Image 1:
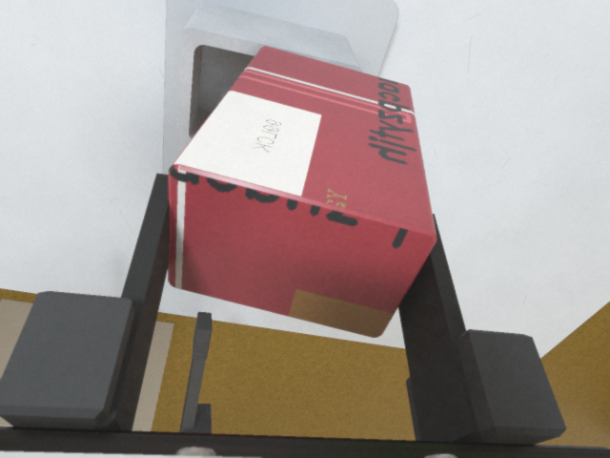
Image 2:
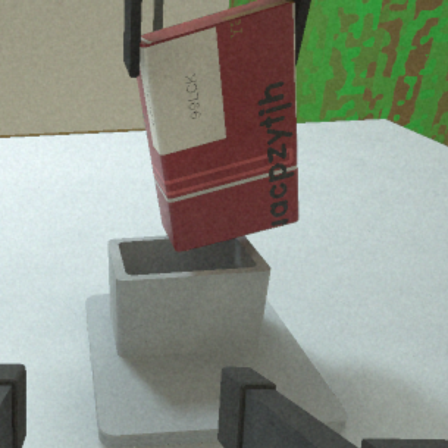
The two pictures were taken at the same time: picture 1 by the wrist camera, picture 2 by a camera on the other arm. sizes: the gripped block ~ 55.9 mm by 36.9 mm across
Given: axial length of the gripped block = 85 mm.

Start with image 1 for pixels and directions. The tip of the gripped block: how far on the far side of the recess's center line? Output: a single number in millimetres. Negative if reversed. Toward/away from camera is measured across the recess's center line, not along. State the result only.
-1
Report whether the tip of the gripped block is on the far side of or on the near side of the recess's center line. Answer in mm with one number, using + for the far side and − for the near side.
-1
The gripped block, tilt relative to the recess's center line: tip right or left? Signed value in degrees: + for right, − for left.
+11
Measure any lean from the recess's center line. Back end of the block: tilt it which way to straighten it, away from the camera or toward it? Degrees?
Away from the camera, 3°
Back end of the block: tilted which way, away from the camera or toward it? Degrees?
Toward the camera, 3°
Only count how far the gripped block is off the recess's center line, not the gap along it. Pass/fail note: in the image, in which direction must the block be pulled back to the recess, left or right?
Left
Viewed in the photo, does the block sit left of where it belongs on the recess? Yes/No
No
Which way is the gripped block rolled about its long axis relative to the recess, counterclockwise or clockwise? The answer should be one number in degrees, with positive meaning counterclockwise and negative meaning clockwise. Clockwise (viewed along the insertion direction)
+1
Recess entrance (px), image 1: [265, 110]
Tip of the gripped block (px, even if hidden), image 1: [324, 112]
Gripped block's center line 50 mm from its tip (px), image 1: [307, 182]
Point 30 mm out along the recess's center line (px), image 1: [264, 146]
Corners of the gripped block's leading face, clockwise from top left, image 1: [262, 46], [410, 86], [377, 169], [249, 135]
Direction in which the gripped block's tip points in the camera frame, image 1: [0.13, -0.63, 0.77]
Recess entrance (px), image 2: [183, 253]
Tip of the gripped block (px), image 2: [226, 223]
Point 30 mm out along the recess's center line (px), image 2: [187, 190]
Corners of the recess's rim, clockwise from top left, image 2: [117, 242], [233, 234], [259, 267], [126, 275]
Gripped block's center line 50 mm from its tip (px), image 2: [215, 114]
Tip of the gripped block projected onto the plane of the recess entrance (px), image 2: [224, 244]
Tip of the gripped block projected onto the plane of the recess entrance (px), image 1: [321, 101]
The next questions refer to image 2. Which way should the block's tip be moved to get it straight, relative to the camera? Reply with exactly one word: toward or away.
toward
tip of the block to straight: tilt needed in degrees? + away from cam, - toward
-4°
